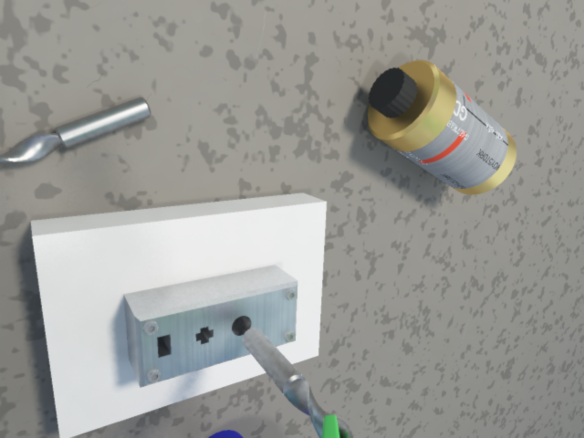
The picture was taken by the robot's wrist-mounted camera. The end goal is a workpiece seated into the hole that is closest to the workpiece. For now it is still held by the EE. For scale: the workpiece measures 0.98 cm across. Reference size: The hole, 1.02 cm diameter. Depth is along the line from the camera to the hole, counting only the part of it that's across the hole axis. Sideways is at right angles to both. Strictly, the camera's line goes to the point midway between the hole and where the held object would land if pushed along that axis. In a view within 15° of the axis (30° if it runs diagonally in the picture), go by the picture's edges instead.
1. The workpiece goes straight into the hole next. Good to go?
Yes. It's lined up and straight, so slide it straight in.
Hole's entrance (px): [241, 325]
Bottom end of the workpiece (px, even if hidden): [251, 336]
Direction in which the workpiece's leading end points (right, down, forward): [-0.49, -0.25, 0.83]
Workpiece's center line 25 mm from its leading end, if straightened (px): [278, 365]
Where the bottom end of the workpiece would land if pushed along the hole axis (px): [241, 325]
